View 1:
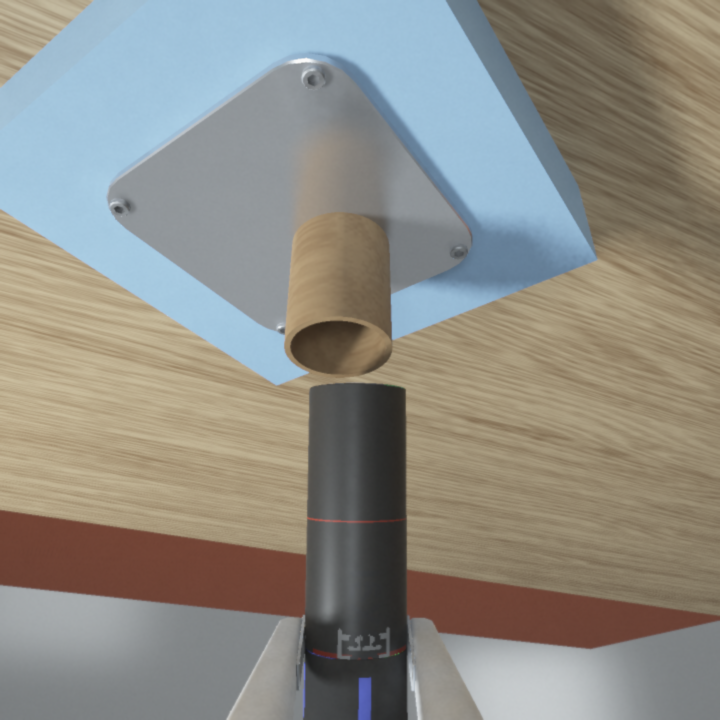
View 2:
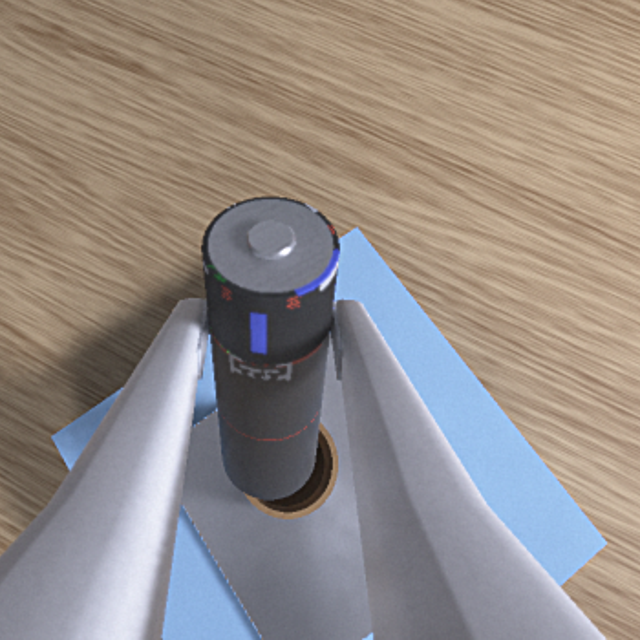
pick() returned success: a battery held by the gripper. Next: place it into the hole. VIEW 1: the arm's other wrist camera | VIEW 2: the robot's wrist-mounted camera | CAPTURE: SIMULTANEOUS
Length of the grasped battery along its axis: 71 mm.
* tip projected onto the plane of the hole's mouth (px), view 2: (268,453)
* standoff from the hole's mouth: 8.8 mm
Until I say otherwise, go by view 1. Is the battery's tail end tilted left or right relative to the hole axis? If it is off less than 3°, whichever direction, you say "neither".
neither
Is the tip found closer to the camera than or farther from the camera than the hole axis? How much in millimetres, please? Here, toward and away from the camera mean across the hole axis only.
1.9 mm farther
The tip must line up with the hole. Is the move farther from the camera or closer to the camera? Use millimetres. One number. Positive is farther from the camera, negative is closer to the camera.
-1.9
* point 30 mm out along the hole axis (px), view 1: (334,475)
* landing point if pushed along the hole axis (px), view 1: (357,354)
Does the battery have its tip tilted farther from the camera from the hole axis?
no
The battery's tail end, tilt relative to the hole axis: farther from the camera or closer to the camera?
farther
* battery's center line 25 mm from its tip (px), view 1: (356,505)
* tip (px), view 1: (357,387)
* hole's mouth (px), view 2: (287,462)
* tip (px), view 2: (268,453)
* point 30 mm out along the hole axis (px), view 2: (291,462)
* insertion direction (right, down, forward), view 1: [0.00, -0.84, 0.55]
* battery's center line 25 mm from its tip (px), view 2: (269,395)
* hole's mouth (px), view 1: (338,349)
